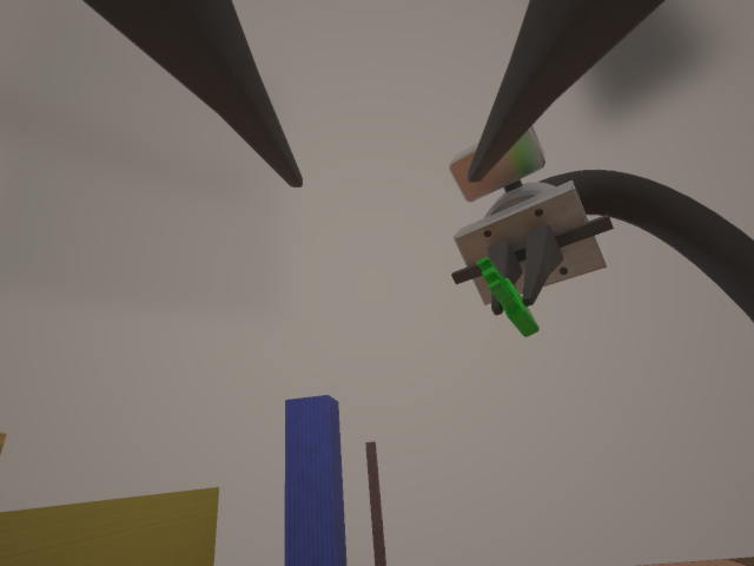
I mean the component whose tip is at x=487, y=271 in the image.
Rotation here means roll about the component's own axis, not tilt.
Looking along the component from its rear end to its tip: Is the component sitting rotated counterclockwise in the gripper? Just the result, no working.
no

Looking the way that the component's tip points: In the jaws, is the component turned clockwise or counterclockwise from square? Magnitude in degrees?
clockwise, 13.2 degrees

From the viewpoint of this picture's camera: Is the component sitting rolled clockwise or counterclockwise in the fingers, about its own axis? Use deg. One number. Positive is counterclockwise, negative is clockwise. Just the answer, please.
13.2
